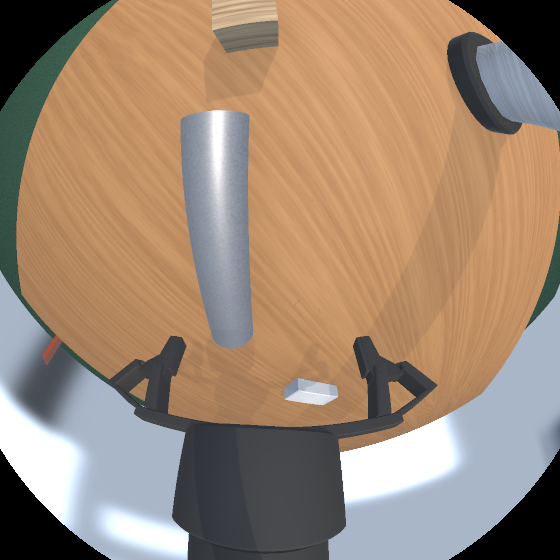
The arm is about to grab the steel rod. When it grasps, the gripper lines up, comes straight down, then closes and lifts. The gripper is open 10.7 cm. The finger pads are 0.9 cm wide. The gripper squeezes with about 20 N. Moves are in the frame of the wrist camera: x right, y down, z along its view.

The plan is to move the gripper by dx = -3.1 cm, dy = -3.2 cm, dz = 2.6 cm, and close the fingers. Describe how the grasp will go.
It swings in the fingers, since they grip too far from its center of mass.

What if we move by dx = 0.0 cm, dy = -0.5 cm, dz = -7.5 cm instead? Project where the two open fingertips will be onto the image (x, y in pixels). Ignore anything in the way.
(97, 382) and (435, 391)

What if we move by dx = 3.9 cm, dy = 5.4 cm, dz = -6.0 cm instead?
(231, 485) and (439, 453)
